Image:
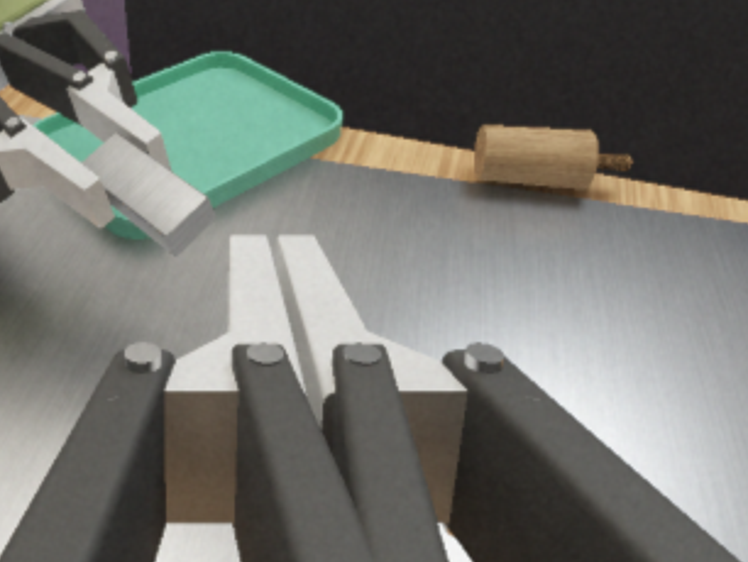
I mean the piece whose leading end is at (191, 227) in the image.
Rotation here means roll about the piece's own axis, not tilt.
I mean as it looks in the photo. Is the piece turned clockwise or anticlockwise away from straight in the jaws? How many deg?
anticlockwise, 6 deg
